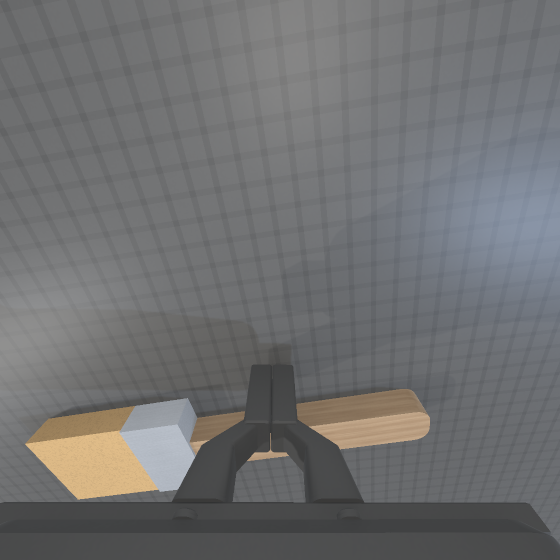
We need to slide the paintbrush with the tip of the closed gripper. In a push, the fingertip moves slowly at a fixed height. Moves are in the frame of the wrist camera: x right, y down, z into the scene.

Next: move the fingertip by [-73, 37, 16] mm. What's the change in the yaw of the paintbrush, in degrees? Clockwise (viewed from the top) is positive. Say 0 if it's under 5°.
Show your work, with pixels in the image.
The push goes from [272, 378] to [122, 441].
In the image, it goes mostly left.
The center of mass is at [198, 442].
The push's line passes above the center of mass.
Pushing left, above the center of mass, turns it counterclockwise.
Answer: -19

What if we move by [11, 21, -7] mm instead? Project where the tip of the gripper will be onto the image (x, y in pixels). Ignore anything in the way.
[298, 440]
